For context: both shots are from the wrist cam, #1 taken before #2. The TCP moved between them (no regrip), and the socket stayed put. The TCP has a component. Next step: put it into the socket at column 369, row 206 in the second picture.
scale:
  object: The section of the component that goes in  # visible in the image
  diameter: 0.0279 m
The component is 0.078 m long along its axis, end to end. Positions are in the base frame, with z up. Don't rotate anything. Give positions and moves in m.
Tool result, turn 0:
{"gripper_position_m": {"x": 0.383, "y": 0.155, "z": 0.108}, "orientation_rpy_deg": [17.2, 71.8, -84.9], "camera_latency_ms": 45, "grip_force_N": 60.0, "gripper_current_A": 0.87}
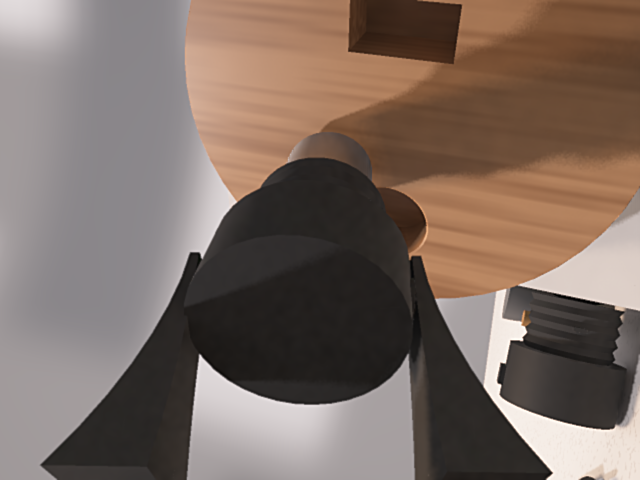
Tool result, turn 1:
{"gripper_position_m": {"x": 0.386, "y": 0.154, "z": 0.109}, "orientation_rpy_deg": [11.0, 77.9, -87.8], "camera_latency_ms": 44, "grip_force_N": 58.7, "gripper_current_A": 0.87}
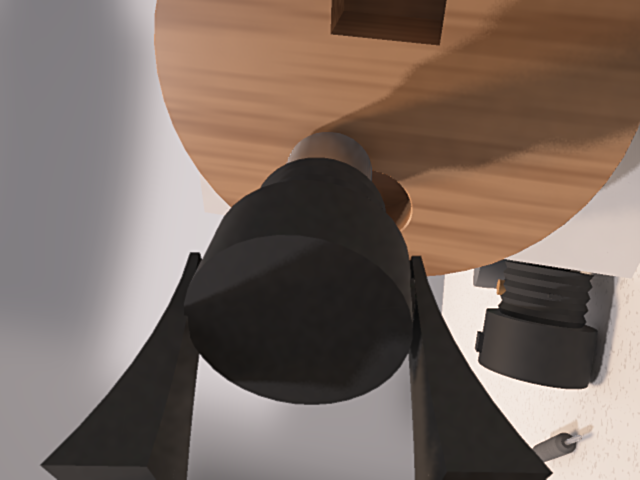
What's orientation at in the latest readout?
[11.0, 77.9, -87.8]
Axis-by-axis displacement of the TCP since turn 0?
{"x": 0.003, "y": -0.001, "z": 0.001}
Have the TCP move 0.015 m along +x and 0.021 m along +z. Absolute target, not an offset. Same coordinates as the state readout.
{"x": 0.401, "y": 0.154, "z": 0.130}
